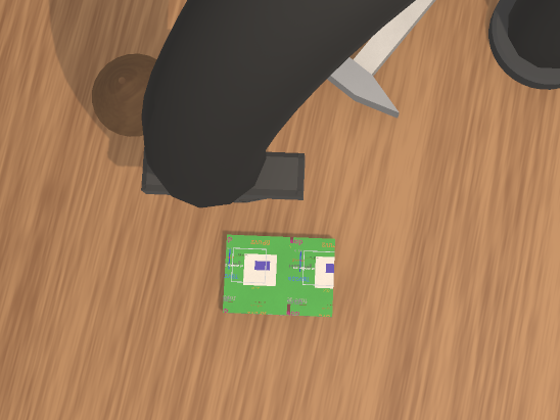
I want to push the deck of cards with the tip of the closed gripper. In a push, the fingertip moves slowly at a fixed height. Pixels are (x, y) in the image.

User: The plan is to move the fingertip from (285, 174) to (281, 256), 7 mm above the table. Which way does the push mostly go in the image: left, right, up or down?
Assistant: down

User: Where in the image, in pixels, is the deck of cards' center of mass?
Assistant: (279, 276)

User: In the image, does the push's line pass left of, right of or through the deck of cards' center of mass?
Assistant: Through it

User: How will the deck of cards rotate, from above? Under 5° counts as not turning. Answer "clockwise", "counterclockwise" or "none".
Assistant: none
